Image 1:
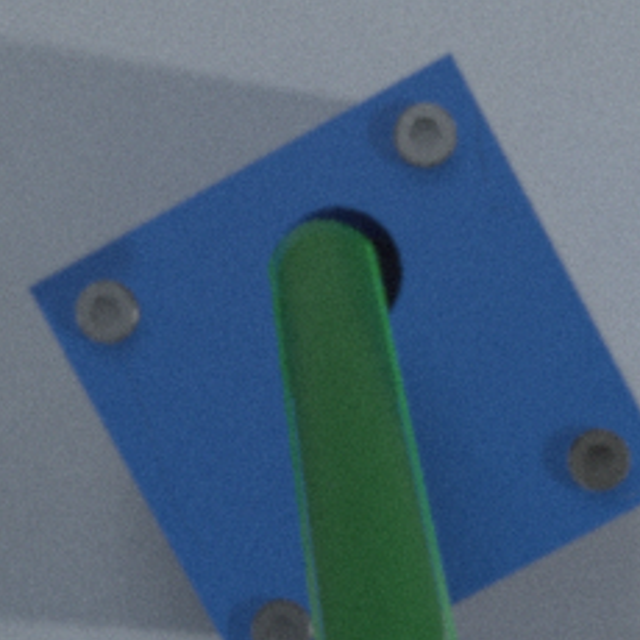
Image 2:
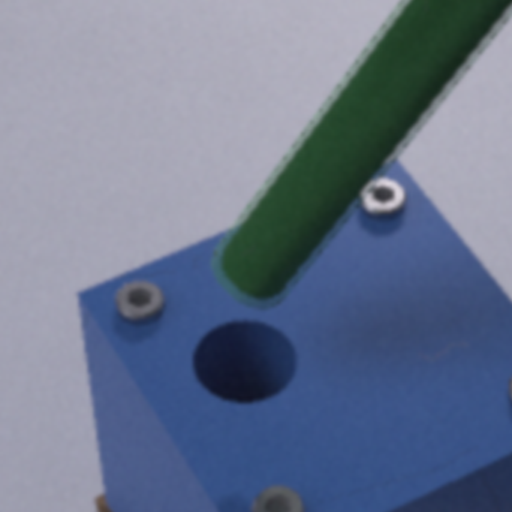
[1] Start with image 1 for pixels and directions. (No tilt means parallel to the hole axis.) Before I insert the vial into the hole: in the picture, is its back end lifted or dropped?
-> Dropped
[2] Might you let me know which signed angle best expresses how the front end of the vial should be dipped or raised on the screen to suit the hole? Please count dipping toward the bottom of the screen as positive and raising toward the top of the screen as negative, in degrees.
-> +31°
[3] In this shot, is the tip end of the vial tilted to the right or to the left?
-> It's tilted to the left.
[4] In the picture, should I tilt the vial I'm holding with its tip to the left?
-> No
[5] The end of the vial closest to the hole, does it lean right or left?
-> It leans left.
